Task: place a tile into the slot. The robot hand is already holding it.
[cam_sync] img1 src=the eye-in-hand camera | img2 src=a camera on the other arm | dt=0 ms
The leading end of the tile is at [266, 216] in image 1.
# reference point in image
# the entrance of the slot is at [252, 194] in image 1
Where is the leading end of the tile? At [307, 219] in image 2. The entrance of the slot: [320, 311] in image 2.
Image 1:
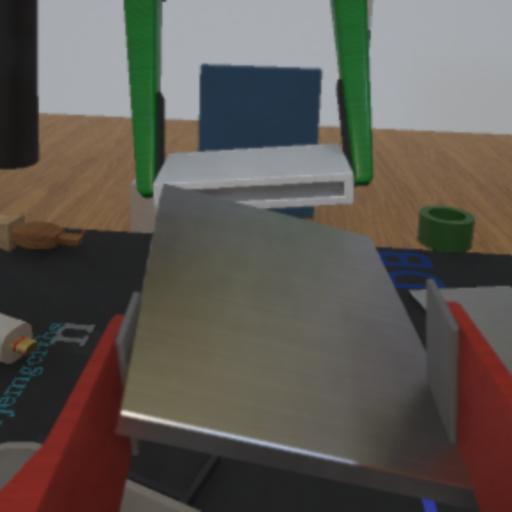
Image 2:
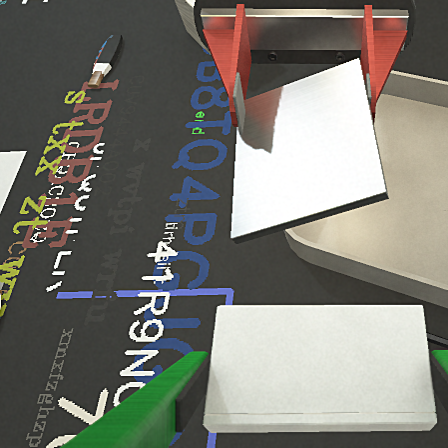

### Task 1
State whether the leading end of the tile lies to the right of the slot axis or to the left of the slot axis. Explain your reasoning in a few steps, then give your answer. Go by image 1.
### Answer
Leading end at [266, 216], slot at [252, 194]
Gap along the axis ≈ 31.4 mm
Pushed straight in, it lands at [265, 178]
Its miss has a component of 12.5 px to the right
Scale that way ≈ 3.17 px/mm
Offset = 12.5 / 3.17 = 3.9 mm
So: Right
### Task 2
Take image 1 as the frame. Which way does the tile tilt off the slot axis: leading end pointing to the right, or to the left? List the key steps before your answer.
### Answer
Leading end at [266, 216]
50 mm back along its center line: [288, 343]
If it were straight, that would be at [268, 321]
The difference has a component of 20.0 px to the right
At about 5.41 px/mm, that's 20.0 / 5.41 = 3.7 mm
Its back end leans asin(3.7 / 50) = 4° that way, so its leading end points to the left
So: Left
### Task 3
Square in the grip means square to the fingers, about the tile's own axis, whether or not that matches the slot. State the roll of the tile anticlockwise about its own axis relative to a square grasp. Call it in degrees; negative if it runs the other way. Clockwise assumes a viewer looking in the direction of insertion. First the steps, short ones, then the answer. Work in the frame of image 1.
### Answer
Across its leading end, its midline runs from [161, 189] to [367, 242]
Square in the fingers, that would run from [158, 225] to [374, 207]
So it's rolled about 21° clockwise
So: -21
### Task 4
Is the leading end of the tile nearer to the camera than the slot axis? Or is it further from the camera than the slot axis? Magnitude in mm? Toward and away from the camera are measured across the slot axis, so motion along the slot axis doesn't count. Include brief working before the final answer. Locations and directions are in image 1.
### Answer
Image 1: leading end at [266, 216], slot at [252, 194]
Image 2: leading end at [307, 219], slot at [320, 311]
Let g be the gap along the axis, d the offset away from image 1's camera, and s the offset to the right in image 1
s ≈ 3.9 mm
In image 1 it looks 5.7 mm out along the axis: 0.35 g + 0.94 d - 0.03 s = 5.7
In image 2 it looks 30.9 mm out along the axis: 0.92 g - 0.38 d - 0.03 s = 30.9
Solving: g = 31.4 mm, d = -5.5 mm
So: 5.5 mm nearer
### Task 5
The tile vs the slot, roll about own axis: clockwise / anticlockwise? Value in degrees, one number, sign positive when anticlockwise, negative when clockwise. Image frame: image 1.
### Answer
-21
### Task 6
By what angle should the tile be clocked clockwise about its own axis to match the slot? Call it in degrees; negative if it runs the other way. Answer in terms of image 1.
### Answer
-21
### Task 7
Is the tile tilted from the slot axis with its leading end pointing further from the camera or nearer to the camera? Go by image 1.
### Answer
Nearer
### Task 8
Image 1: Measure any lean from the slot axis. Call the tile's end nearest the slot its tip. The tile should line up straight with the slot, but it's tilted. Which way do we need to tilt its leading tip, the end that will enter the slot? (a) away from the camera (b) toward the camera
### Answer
a
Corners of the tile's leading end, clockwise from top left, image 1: [163, 182], [369, 236], [364, 249], [159, 196]
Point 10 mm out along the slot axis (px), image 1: [252, 205]
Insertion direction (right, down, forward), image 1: [0.05, -0.22, 0.97]
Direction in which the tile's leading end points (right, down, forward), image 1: [-0.02, -0.31, 0.95]
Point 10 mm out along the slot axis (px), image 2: [320, 282]
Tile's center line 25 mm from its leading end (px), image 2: [304, 167]
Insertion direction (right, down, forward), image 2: [0.01, 0.83, -0.56]
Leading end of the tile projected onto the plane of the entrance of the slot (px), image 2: [306, 305]
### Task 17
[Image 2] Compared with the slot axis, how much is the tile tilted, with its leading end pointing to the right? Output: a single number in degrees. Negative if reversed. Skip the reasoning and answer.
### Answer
4
